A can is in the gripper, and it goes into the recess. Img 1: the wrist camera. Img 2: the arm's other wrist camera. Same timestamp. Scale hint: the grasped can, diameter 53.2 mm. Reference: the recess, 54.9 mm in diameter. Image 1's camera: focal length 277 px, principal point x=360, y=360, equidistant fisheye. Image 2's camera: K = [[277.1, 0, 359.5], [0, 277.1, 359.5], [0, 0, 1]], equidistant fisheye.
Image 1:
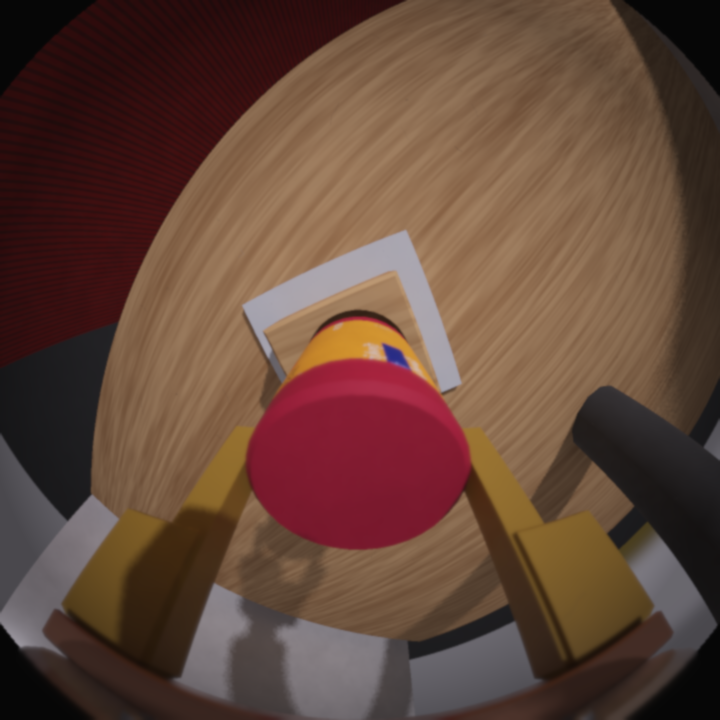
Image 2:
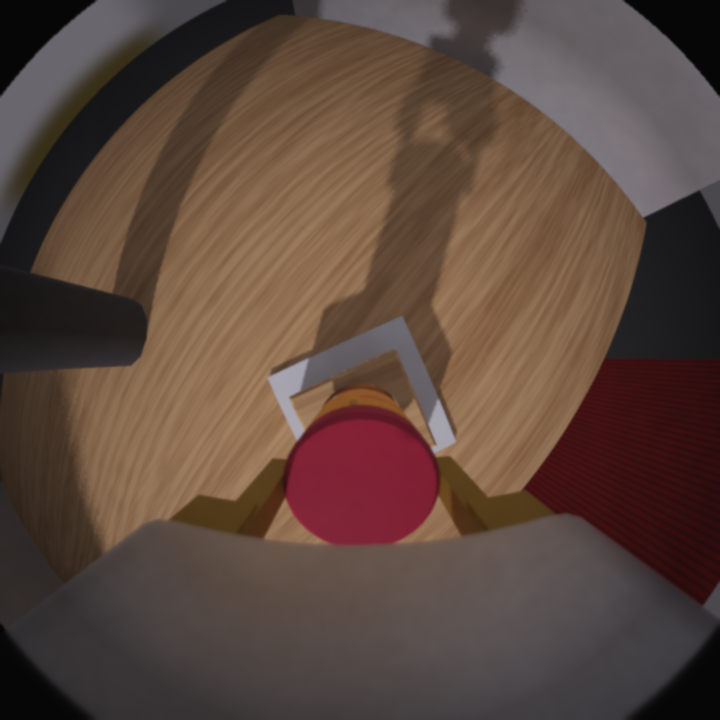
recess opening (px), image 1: x=358, y=362
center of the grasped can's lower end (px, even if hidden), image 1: x=358, y=372
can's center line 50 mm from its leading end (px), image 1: x=358, y=431
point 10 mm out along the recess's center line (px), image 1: x=358, y=368
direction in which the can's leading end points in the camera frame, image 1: [0.00, -0.31, 0.95]
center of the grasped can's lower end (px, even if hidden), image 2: x=361, y=431
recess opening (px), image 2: x=361, y=425
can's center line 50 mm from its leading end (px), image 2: x=361, y=462
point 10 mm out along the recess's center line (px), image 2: x=361, y=429
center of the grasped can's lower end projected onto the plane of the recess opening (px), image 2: x=361, y=425
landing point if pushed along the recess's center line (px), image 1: x=358, y=362
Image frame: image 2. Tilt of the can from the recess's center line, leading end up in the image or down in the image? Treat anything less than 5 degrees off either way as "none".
none
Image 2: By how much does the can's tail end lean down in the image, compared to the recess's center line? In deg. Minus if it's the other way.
0
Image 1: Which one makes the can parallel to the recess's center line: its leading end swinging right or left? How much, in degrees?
0 degrees
